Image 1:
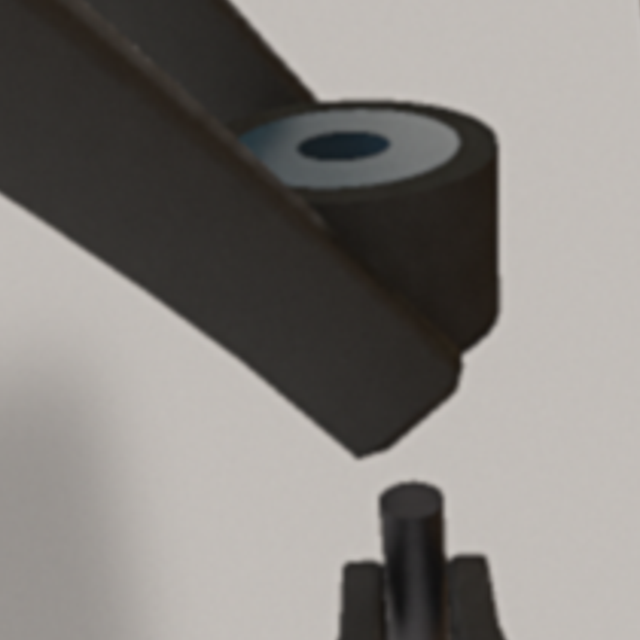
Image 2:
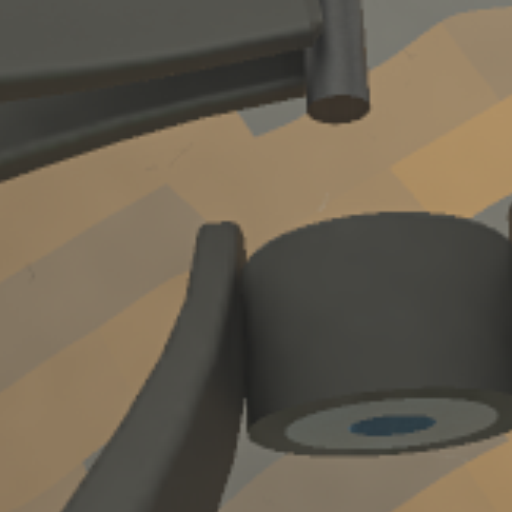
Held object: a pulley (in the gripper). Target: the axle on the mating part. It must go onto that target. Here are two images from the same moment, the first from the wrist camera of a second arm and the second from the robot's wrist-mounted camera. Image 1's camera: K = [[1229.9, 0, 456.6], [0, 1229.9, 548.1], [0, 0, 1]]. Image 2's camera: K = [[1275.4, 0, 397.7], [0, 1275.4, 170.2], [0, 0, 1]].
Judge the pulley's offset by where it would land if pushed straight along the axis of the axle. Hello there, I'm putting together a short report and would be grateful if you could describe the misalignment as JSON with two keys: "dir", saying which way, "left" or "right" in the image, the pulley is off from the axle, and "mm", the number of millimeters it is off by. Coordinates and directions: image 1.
{"dir": "left", "mm": 4.7}
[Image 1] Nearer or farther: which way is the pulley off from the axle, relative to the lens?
Farther
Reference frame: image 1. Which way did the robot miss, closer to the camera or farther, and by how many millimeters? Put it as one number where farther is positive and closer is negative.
+3.6 mm
